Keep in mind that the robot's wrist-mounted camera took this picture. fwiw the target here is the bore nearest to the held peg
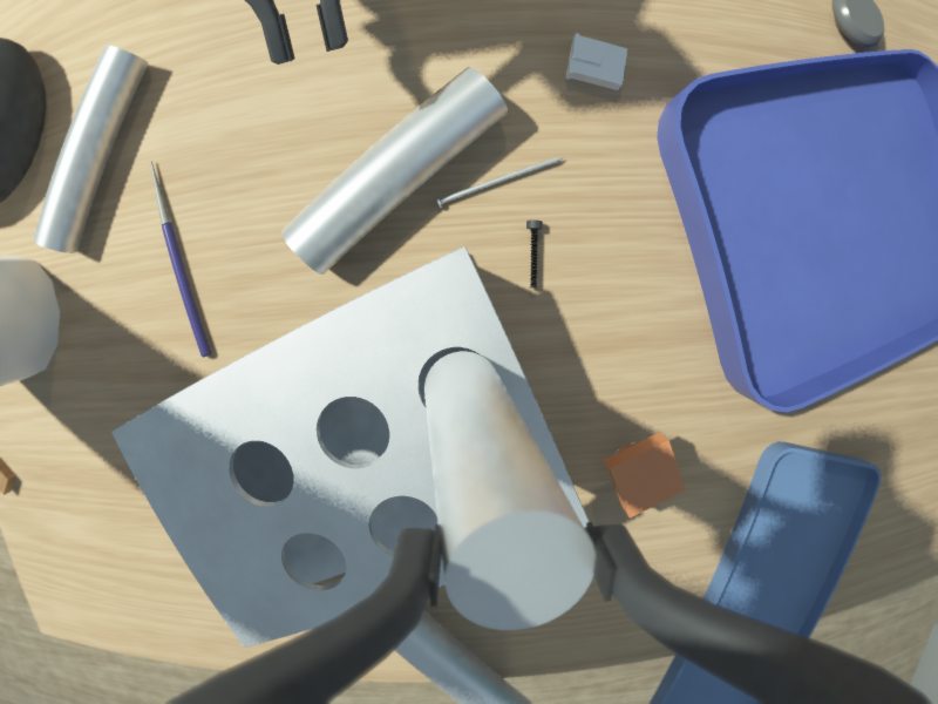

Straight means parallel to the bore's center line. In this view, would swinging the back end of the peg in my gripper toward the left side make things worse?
No
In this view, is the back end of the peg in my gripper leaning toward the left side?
No
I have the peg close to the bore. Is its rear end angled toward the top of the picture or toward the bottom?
Bottom
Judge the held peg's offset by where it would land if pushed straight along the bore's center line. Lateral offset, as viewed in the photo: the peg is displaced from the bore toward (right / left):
Right
